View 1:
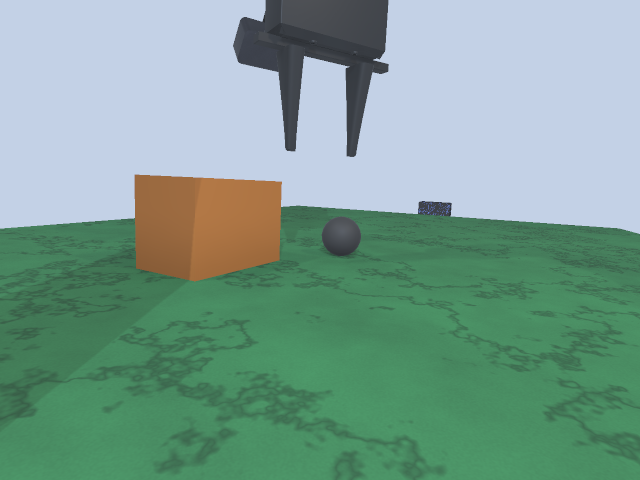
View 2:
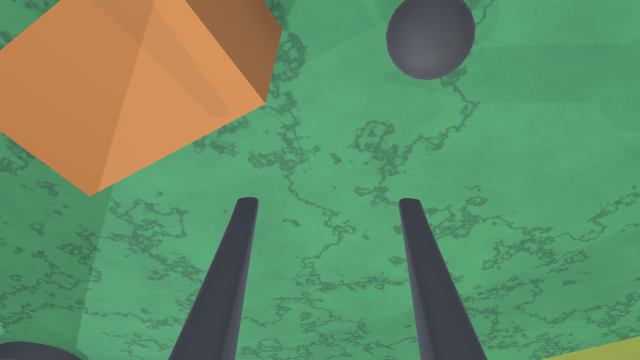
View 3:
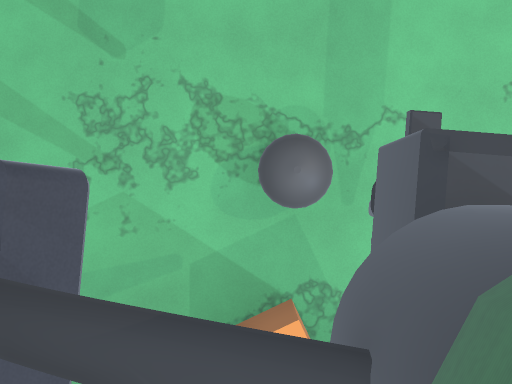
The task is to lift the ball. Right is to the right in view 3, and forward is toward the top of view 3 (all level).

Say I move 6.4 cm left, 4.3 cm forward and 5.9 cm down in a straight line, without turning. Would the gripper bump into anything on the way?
No.
